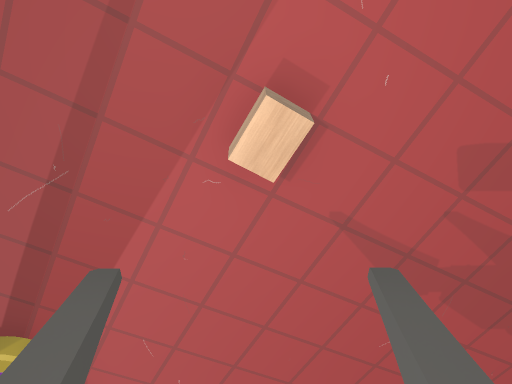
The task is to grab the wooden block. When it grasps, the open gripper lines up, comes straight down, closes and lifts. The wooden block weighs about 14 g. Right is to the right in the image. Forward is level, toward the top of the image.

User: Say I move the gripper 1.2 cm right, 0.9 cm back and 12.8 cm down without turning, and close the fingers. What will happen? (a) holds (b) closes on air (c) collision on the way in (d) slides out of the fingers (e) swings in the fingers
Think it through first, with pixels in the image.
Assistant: Open fingertips: [209, 131] and [323, 132]
Their height above the table: 1.0 cm
Way in: clear.
The fingers overlap it by 0.8 cm from their tips.
Width at the pads: 3.7 cm
Once gripped, the pads press on it about 25° from head-on.
Weight: about 14 g
Center of mass: [269, 135], 0.3 cm horizontally from the middle of where it's gripped
The pads can hold that.
Answer: a

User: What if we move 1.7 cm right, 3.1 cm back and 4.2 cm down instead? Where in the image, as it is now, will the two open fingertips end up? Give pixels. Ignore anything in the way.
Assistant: [206, 259] and [367, 258]
